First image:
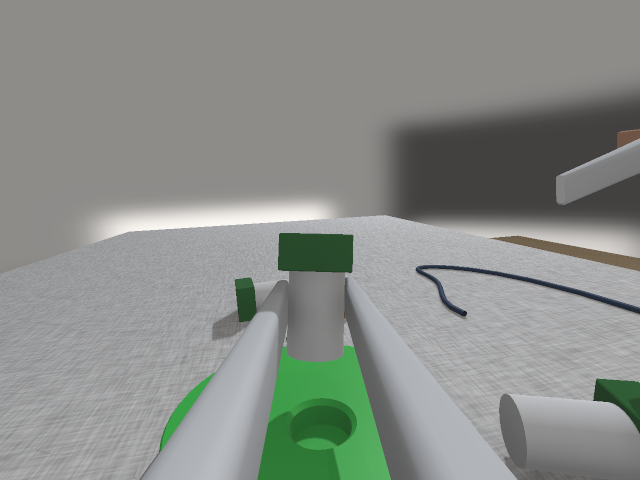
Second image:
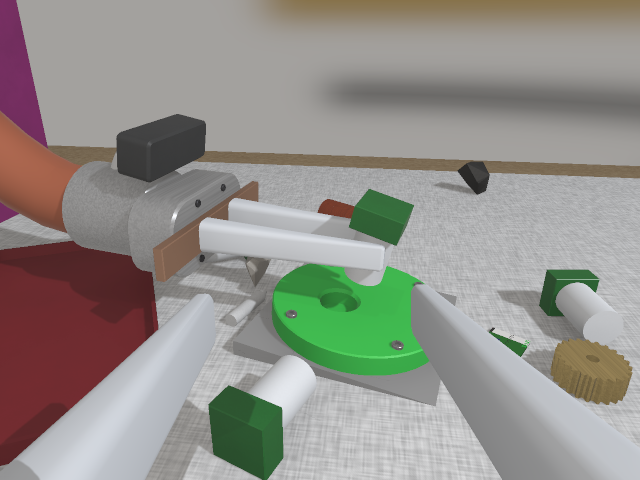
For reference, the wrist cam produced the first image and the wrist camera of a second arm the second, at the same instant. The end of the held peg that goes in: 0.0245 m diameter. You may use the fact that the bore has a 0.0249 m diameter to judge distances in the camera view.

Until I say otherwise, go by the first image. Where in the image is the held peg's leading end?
[314, 352]
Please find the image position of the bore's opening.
[320, 420]
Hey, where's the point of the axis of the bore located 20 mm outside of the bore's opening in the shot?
[318, 372]
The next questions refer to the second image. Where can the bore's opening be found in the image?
[339, 299]
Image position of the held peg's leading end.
[363, 273]
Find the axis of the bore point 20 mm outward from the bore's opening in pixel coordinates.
[342, 273]
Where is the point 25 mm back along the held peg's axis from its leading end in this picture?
[373, 241]
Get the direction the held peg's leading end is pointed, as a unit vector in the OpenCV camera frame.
[-0.22, 0.84, 0.49]
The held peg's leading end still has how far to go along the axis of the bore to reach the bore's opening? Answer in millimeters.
22.0 mm
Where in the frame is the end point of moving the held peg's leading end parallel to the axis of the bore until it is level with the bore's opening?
[358, 303]
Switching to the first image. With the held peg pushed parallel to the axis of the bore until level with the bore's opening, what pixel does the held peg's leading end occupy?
[316, 400]
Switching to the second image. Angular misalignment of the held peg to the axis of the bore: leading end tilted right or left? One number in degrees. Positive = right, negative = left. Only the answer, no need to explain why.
-8
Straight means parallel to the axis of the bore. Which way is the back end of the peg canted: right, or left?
It's canted right.
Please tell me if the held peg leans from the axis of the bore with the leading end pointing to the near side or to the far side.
Far side
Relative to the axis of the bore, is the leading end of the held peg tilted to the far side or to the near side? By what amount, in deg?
5° to the far side
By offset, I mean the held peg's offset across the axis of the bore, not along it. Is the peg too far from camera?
No
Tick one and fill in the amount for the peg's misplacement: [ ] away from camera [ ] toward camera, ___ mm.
Toward camera, 0.8 mm
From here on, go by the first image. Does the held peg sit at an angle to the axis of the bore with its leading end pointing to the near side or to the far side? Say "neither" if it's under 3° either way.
Near side
